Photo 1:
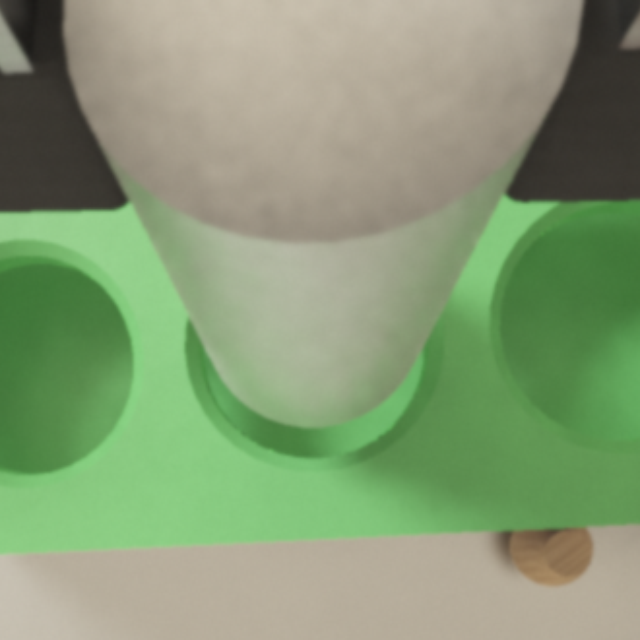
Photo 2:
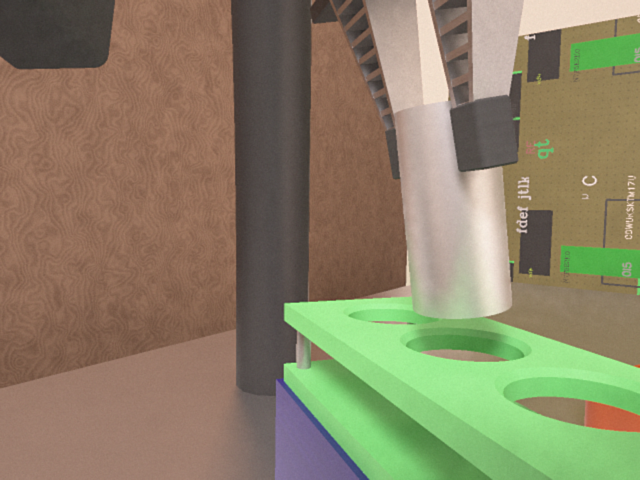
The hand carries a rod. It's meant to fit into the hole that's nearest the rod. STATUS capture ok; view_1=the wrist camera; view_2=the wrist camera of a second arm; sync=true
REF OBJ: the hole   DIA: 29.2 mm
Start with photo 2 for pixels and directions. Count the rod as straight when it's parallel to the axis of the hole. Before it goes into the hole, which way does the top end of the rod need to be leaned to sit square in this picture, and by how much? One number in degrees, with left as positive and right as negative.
-6°

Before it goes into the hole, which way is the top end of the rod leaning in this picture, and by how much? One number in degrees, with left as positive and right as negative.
6°

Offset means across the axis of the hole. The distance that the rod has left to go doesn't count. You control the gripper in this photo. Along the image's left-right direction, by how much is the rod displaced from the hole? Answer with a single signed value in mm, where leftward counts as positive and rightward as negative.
+1 mm

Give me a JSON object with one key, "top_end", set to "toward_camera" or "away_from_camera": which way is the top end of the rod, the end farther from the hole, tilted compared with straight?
{"top_end": "toward_camera"}

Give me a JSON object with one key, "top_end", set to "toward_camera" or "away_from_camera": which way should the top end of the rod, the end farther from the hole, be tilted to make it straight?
{"top_end": "away_from_camera"}
